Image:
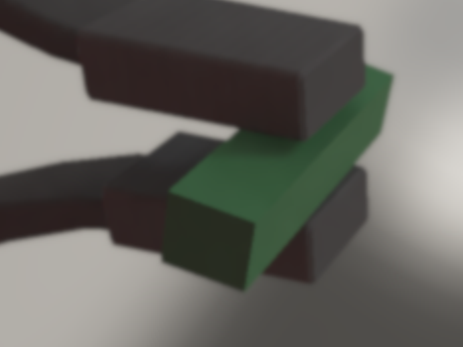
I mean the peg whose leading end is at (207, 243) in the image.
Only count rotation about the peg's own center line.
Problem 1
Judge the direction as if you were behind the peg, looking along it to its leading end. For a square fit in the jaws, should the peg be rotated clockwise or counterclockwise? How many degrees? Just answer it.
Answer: 12 deg clockwise
